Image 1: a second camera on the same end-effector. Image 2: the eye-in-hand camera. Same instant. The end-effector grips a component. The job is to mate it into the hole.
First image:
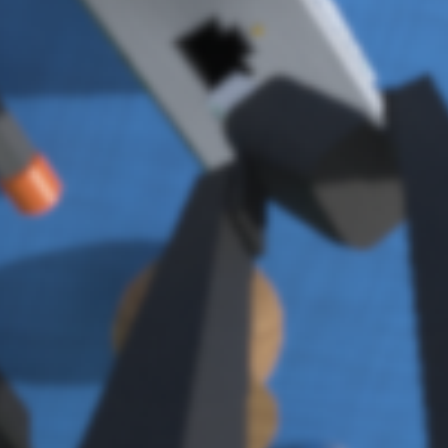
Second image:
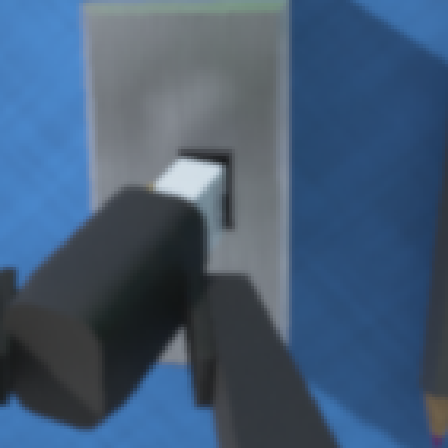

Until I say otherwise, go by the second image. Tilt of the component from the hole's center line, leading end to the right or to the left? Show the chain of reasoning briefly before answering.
Leading end at (202, 197)
30 mm back along its center line: (110, 302)
If it were straight, that would be at (188, 287)
The difference has a component of 76.0 px to the left
At about 8.29 px/mm, that's 76.0 / 8.29 = 9.2 mm
Its rear end leans asin(9.2 / 30) = 18° that way, so its leading end points to the right
Final answer: right
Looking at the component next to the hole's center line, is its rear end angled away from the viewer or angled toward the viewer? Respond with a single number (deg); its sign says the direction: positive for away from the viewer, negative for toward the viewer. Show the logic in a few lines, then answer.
Leading end at (202, 197)
30 mm back along its center line: (110, 302)
If it were straight, that would be at (188, 287)
The difference has a component of 35.5 px away from the viewer
At about 7.48 px/mm, that's 35.5 / 7.48 = 4.7 mm
Its rear end leans asin(4.7 / 30) = 9° that way, so its leading end points toward the viewer
Final answer: 9
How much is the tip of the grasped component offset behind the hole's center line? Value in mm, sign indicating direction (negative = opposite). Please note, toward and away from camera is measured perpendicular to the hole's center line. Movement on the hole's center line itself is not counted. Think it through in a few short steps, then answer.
The second image: leading end at (202, 197), hole at (206, 190)
The first image: leading end at (238, 115), hole at (214, 57)
Let g be the gap along the axis, d the offset away from the second image's camera, and s the offset to the right in the second image
s ≈ -0.4 mm
In the second image it looks 1.1 mm out along the axis: 0.36 g + 0.93 d = 1.1
In the first image it looks 9.9 mm out along the axis: 0.48 g - 0.87 d + 0.08 s = 9.9
Solving: g = 13.4 mm, d = -4.0 mm
Final answer: -4.0
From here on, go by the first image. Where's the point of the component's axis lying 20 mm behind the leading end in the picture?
(290, 144)
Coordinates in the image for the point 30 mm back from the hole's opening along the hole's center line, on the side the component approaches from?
(244, 150)
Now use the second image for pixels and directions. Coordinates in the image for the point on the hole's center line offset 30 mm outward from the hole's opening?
(194, 270)
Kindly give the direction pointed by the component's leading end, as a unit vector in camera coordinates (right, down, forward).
[0.48, -0.35, 0.81]
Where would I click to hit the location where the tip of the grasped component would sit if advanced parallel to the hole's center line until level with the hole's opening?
(207, 167)
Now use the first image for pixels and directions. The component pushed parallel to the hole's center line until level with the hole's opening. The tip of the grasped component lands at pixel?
(224, 75)
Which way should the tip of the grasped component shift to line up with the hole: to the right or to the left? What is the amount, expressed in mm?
0.8 mm left
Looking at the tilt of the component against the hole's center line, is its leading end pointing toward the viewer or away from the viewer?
away
